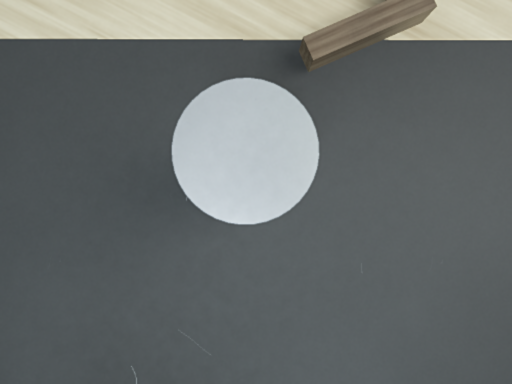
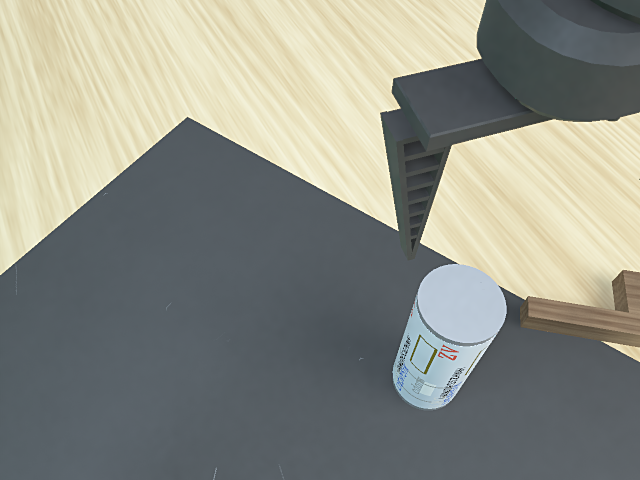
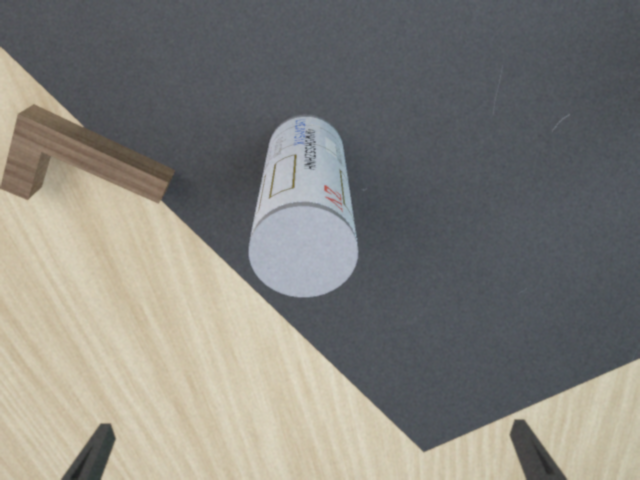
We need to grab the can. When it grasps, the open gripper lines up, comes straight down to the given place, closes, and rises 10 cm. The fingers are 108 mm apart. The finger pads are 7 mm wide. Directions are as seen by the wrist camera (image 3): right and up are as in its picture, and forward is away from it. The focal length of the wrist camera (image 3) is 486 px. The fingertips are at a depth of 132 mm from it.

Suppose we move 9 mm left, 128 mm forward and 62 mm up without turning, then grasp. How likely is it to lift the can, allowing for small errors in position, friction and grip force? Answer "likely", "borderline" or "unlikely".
likely
